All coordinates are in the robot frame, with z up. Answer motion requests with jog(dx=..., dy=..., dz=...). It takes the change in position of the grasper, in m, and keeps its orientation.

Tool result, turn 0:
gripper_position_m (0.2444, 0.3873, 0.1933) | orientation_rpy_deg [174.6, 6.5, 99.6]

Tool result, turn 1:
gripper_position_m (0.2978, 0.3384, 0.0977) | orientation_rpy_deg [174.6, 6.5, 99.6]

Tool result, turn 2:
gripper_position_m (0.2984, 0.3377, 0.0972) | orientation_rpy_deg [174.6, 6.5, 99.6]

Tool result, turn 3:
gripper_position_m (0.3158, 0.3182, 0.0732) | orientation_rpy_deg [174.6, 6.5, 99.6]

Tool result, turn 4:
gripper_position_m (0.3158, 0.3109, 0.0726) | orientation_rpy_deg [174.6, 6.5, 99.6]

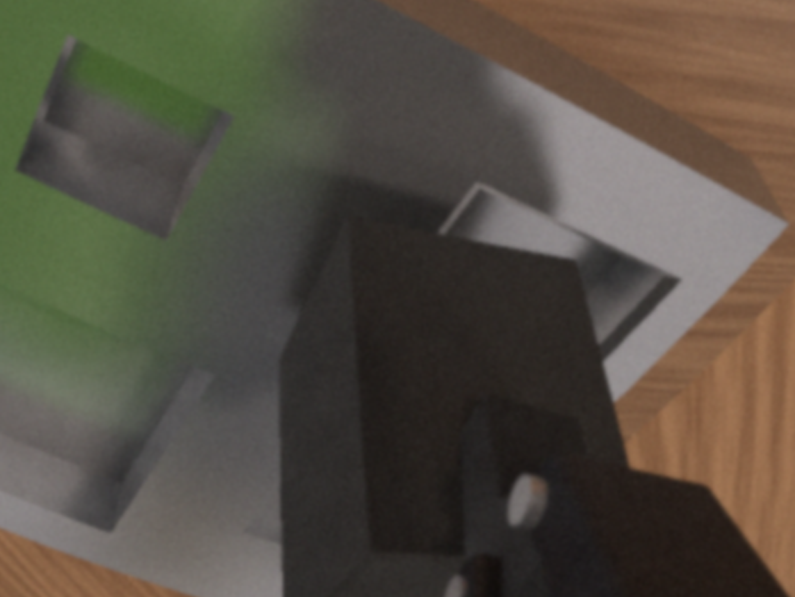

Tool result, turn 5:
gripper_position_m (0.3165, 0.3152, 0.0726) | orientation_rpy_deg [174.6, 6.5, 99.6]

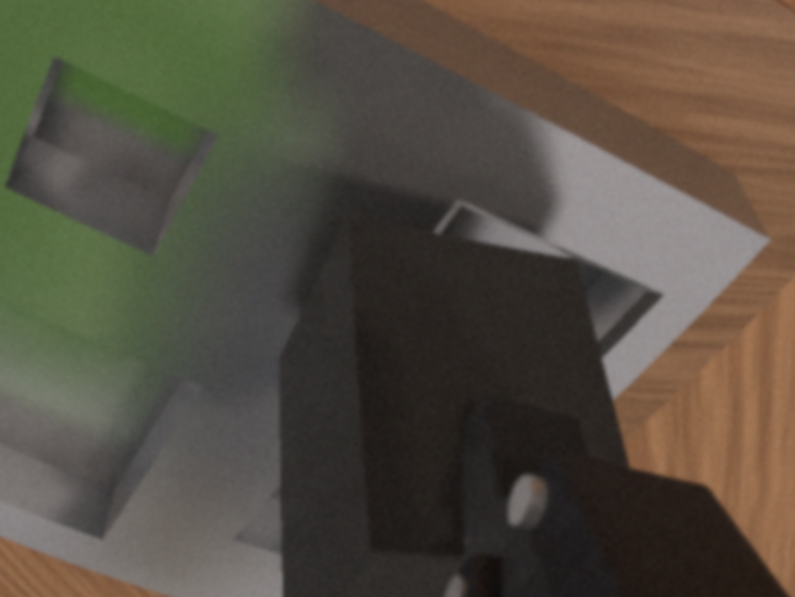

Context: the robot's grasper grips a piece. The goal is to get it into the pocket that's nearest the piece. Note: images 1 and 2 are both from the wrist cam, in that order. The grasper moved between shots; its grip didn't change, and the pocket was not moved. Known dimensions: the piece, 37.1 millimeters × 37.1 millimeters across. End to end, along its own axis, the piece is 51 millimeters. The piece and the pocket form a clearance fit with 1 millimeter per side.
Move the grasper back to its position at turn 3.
jog(dx=-0.0007, dy=0.0030, dz=0.0006)

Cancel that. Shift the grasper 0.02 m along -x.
jog(dx=-0.0200, dy=0.0000, dz=0.0000)
